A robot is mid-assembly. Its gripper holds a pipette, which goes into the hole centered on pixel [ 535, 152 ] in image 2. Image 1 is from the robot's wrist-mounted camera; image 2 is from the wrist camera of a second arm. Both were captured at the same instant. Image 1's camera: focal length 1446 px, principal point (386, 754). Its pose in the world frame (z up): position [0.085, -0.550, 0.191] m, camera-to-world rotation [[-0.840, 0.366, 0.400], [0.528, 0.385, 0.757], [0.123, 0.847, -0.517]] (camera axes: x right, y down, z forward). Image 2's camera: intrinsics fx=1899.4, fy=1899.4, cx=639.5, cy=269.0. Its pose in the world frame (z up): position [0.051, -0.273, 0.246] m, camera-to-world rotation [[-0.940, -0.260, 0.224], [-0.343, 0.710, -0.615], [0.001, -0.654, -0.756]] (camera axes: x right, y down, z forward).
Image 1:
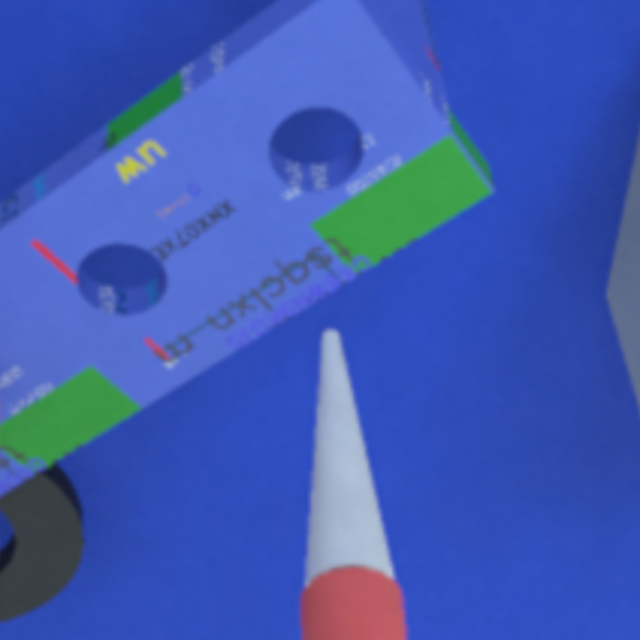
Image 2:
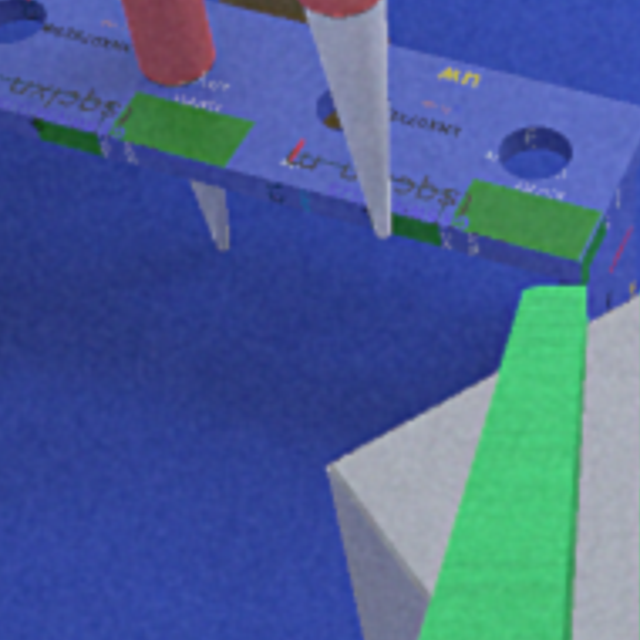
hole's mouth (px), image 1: (316, 150)
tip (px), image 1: (330, 336)
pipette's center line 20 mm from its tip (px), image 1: (339, 447)
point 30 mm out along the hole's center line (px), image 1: (344, 330)
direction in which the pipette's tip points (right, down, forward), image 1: [-0.07, -0.84, 0.53]
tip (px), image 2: (383, 232)
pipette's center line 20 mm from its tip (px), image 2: (366, 128)
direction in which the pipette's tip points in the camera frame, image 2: [0.02, 0.69, 0.72]
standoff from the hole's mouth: 1 mm
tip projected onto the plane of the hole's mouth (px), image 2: (384, 238)
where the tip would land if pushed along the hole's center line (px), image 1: (329, 329)
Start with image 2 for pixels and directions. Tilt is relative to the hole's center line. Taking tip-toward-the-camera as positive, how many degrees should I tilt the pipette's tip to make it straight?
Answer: -3 degrees
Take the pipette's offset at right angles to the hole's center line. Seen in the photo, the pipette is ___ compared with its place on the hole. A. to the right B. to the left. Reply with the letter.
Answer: B
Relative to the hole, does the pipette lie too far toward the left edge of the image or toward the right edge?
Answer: It lies too far toward the left edge.
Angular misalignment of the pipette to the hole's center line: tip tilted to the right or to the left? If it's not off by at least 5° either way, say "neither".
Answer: neither
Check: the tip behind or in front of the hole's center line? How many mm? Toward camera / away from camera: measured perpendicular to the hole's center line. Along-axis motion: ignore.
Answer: in front, 14 mm
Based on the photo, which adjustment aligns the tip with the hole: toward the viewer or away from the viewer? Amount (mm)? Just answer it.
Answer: away, 14 mm
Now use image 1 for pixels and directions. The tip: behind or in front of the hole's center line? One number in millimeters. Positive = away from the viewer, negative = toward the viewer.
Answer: 27
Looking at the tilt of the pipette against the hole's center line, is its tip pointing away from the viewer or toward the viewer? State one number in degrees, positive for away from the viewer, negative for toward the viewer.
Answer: 1
